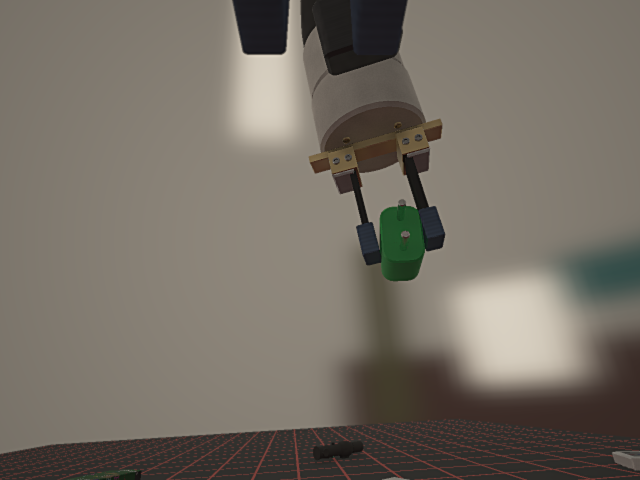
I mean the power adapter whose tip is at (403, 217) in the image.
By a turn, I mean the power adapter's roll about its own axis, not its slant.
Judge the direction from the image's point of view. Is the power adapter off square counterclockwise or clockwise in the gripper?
clockwise

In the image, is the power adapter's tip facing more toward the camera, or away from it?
toward

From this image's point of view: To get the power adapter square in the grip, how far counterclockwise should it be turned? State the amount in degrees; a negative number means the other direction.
+9

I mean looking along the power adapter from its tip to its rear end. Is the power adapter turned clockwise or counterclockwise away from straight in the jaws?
clockwise

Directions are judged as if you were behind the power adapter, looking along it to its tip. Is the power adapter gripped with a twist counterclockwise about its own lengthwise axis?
yes
